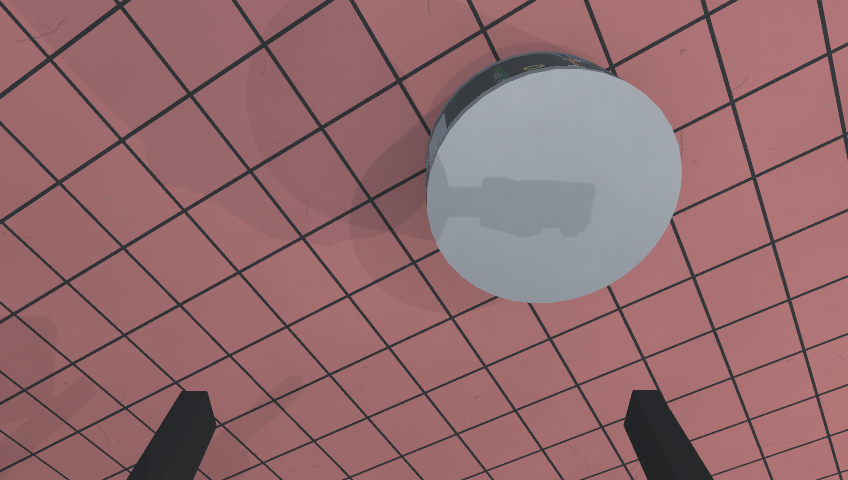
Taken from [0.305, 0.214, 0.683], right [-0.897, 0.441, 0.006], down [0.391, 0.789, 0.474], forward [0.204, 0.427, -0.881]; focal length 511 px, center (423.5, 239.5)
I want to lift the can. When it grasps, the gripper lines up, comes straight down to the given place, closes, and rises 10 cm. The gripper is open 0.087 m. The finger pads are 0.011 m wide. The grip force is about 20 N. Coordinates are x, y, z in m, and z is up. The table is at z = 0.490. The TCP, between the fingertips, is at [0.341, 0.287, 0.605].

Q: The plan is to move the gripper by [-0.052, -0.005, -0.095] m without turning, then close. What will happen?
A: It's held firmly, and lifts cleanly.

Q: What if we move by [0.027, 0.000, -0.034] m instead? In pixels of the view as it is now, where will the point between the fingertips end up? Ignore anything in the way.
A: [333, 346]

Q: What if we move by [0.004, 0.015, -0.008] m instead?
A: [433, 429]

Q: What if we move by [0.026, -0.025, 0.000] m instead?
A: [245, 369]

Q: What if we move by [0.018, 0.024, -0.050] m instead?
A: [402, 357]

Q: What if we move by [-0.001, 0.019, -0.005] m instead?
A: [460, 445]

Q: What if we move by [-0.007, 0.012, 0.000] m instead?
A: [476, 434]

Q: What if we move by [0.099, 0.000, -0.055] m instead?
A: [161, 380]

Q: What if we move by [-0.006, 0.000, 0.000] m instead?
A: [447, 400]
